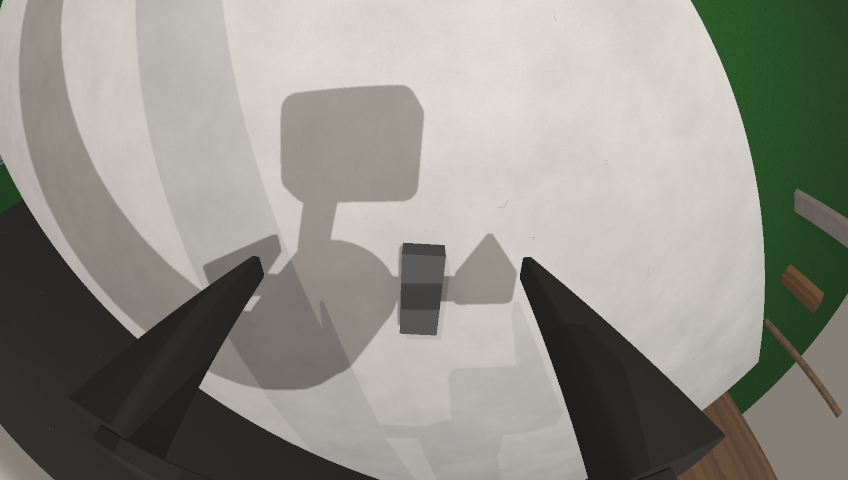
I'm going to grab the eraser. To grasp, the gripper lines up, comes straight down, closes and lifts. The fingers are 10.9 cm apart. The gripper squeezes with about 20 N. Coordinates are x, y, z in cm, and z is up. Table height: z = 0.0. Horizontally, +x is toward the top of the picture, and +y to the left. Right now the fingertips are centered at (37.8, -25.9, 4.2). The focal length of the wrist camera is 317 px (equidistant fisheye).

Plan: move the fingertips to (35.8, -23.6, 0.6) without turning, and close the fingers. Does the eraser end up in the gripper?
No.

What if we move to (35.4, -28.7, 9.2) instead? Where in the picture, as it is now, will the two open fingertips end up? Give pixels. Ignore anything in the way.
(298, 403) and (611, 393)

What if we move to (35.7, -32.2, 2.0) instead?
(410, 281) and (610, 276)

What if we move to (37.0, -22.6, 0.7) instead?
(243, 243) and (437, 243)

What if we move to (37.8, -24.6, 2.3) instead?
(255, 244) and (481, 244)

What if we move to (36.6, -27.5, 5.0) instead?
(294, 301) and (556, 301)

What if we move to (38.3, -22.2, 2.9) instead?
(210, 241) and (429, 241)

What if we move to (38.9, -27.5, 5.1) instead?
(280, 255) and (570, 254)
